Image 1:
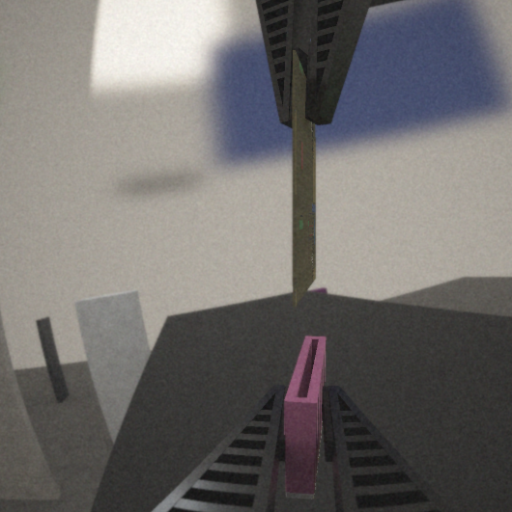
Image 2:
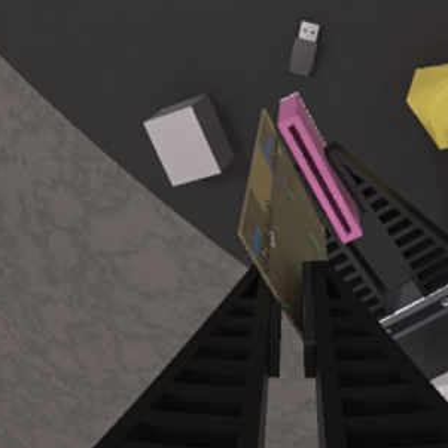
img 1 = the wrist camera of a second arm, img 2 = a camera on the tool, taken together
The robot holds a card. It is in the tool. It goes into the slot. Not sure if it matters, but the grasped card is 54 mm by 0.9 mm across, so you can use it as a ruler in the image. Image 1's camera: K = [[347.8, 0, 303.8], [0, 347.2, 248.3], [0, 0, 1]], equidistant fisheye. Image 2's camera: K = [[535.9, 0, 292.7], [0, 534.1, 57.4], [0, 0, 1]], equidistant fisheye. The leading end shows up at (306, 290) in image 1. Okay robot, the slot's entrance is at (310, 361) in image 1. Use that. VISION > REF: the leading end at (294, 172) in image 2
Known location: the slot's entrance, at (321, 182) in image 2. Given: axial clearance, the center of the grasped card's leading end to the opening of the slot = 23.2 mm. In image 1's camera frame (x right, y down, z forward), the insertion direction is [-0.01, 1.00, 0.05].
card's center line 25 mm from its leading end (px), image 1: (306, 227)
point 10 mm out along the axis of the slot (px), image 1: (310, 335)
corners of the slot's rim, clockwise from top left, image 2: (287, 127), (294, 124), (353, 232), (347, 235)
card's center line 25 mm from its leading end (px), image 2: (294, 203)
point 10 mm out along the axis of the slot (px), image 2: (322, 192)
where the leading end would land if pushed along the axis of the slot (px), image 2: (295, 150)
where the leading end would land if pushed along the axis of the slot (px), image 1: (305, 345)
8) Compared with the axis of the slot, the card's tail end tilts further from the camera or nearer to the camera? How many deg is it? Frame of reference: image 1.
nearer, 2 degrees
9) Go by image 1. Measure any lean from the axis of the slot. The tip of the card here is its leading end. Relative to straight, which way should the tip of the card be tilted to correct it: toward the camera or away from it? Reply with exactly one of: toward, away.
toward
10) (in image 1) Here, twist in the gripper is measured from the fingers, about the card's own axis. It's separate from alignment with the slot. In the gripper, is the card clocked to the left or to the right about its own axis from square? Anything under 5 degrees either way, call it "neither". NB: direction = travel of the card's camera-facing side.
right
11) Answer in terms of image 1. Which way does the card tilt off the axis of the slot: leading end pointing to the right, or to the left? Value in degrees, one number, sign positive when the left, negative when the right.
-1
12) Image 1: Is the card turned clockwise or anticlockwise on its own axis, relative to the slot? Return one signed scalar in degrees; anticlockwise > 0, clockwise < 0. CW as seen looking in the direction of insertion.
-3
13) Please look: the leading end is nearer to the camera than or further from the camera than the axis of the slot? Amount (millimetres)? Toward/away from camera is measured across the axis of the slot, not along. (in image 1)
further, 18.0 mm
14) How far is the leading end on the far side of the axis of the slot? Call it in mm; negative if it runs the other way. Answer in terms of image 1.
18.0
